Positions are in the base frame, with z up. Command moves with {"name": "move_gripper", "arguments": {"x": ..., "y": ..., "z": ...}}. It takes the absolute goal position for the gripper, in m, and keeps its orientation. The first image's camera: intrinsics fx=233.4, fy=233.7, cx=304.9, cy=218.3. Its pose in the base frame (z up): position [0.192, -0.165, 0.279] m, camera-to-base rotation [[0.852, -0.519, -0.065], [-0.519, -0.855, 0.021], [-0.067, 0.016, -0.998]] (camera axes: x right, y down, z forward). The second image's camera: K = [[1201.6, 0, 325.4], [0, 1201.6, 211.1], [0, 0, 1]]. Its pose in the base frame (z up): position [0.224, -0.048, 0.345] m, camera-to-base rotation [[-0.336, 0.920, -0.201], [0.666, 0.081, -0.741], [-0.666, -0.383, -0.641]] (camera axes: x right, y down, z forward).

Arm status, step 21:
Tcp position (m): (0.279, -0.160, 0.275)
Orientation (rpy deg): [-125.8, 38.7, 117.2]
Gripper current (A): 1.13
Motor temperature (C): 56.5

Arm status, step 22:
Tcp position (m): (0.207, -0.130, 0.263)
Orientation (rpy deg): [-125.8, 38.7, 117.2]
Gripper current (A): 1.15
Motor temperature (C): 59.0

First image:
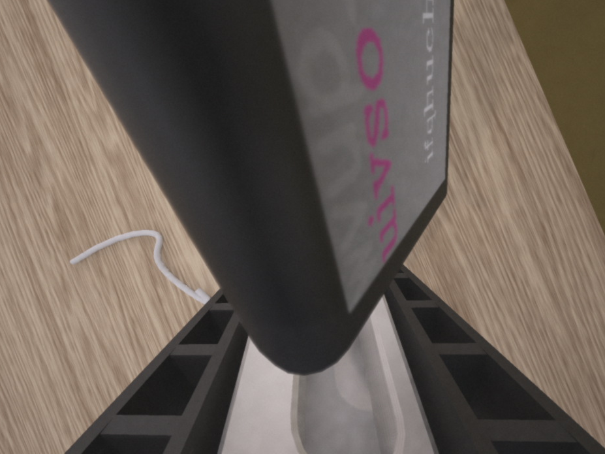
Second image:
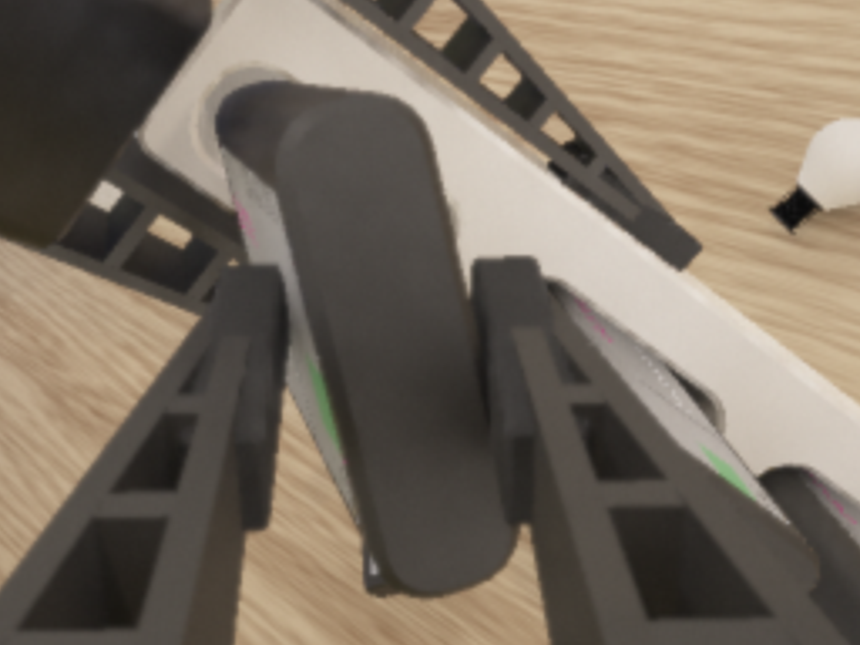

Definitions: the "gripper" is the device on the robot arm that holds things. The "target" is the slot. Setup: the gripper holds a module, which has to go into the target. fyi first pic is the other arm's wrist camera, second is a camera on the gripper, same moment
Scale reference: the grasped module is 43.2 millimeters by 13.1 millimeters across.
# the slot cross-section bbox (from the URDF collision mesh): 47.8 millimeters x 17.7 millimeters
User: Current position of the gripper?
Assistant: (0.207, -0.130, 0.263)

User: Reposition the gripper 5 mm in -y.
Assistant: {"name": "move_gripper", "arguments": {"x": 0.207, "y": -0.135, "z": 0.263}}

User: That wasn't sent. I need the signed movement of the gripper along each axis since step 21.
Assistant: (-0.072, 0.030, -0.012)
